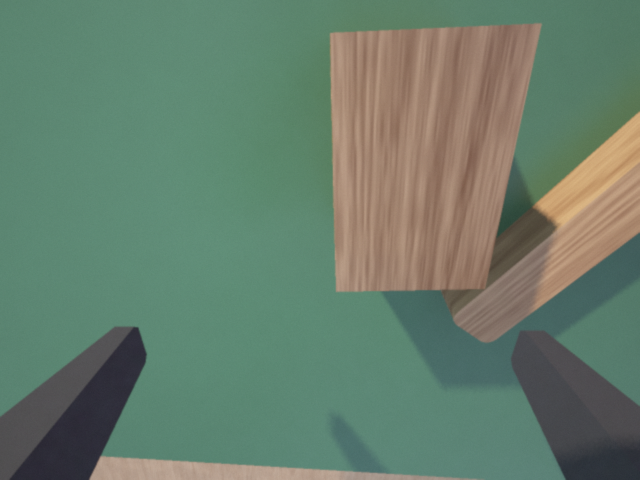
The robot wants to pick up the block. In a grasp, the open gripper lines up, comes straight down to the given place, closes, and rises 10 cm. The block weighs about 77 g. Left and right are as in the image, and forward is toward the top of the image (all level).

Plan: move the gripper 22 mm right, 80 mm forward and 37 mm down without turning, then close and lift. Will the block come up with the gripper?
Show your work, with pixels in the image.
Open fingertips: [216, 25] and [613, 22]
Their height above the table: 17 mm
Way in: clear.
The fingers overlap it by 32 mm from their tips.
Width at the pads: 40 mm
Once gripped, the pads press on it head-on.
Weight: about 77 g
Center of mass: [402, 153], 31 mm horizontally from the middle of where it's gripped
The pads can hold that.
Answer: Yes
